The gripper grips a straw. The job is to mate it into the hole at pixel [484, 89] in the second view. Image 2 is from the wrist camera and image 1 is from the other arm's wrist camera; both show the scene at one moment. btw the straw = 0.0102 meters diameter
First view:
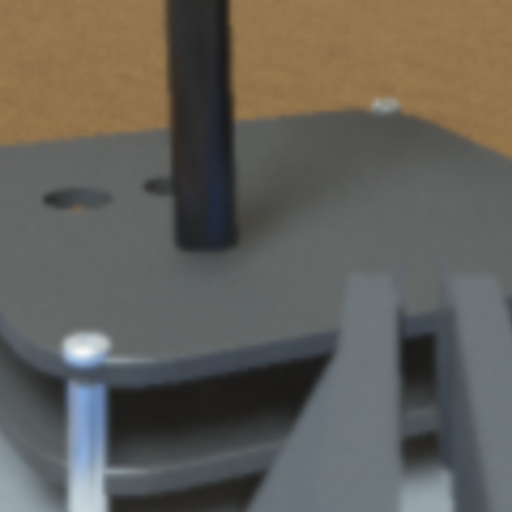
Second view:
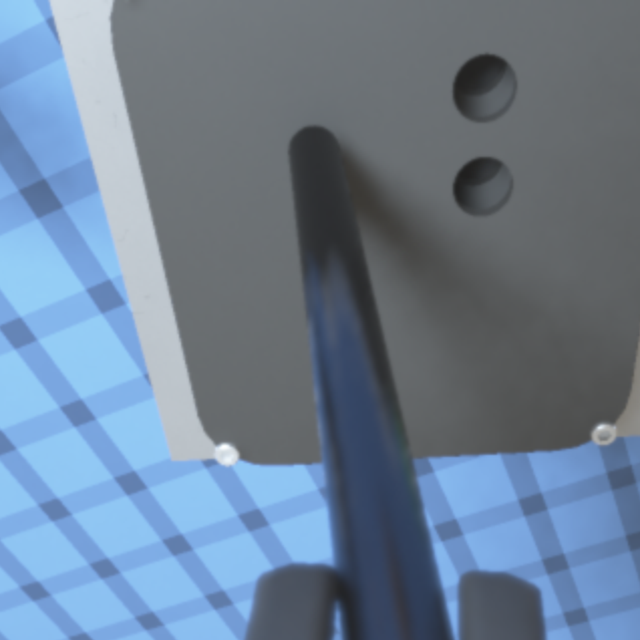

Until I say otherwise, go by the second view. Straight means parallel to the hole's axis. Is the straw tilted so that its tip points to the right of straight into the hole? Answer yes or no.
no

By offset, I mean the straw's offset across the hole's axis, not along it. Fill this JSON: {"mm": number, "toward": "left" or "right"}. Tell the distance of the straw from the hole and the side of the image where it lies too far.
{"mm": 33.3, "toward": "left"}

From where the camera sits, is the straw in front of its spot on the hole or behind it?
behind

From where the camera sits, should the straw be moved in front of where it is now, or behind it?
in front

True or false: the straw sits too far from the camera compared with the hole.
True
